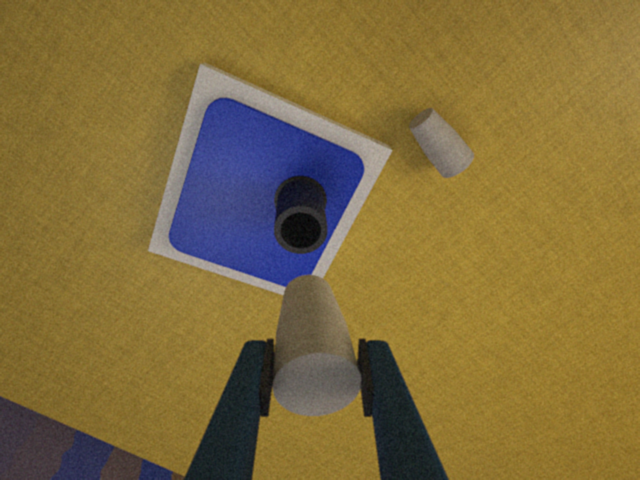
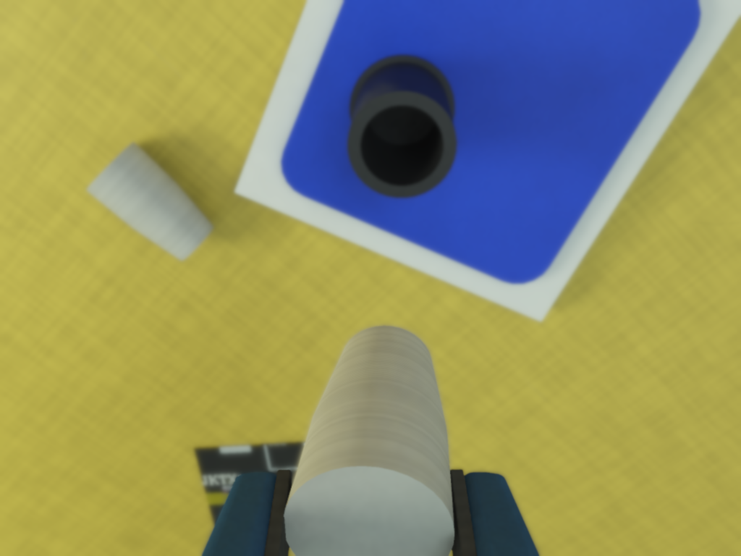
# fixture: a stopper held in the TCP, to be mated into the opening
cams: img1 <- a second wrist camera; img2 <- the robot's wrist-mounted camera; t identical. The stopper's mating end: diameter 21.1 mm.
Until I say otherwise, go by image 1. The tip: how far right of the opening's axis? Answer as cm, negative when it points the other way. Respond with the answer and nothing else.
+0.24
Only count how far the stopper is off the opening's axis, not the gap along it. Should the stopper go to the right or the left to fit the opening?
It should go to the left.
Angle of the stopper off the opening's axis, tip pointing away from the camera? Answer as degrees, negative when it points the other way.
+1
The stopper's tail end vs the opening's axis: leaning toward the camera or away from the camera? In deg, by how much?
1 degree toward
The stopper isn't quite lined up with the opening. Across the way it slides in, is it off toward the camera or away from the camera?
toward
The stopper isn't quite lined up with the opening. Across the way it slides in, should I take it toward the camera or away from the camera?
away
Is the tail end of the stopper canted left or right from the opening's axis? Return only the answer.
Right
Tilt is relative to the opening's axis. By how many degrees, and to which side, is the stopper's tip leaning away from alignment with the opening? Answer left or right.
2 degrees, left
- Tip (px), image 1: (307, 294)
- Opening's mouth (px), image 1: (300, 230)
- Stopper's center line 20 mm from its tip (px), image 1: (312, 335)
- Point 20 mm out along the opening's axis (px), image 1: (301, 250)
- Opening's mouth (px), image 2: (401, 146)
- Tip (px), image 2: (386, 364)
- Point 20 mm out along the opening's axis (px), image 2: (401, 171)
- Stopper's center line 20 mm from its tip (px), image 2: (378, 439)
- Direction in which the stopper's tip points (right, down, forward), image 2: [0.08, -0.47, 0.88]
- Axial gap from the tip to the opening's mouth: 7.68 cm
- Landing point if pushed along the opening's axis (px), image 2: (392, 205)
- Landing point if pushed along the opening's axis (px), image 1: (304, 202)
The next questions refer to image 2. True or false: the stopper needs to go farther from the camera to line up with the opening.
False
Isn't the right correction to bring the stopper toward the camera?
Yes
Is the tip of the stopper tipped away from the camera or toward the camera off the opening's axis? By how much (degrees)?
1 degree toward
